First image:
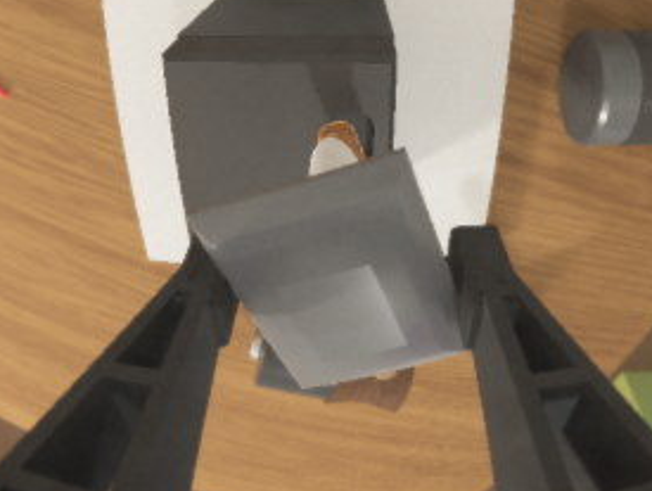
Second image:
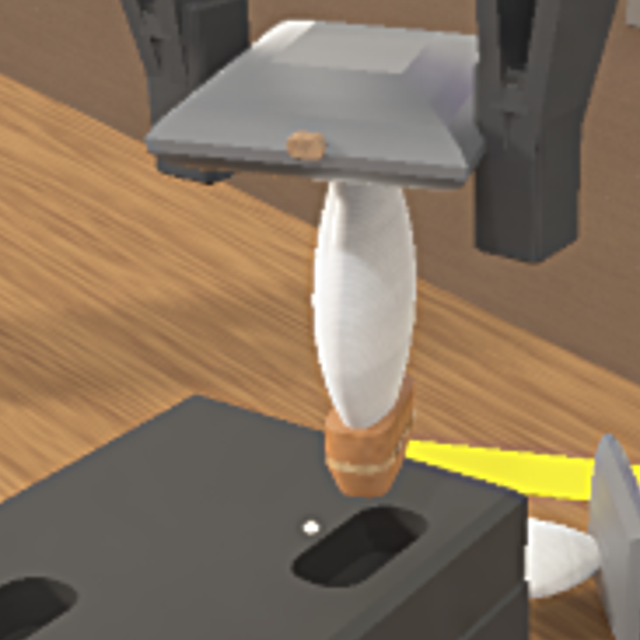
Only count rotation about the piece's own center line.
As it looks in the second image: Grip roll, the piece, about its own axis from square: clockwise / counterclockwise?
Counterclockwise
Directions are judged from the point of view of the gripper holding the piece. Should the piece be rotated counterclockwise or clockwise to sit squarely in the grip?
Clockwise
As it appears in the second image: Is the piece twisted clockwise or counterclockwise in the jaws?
Counterclockwise
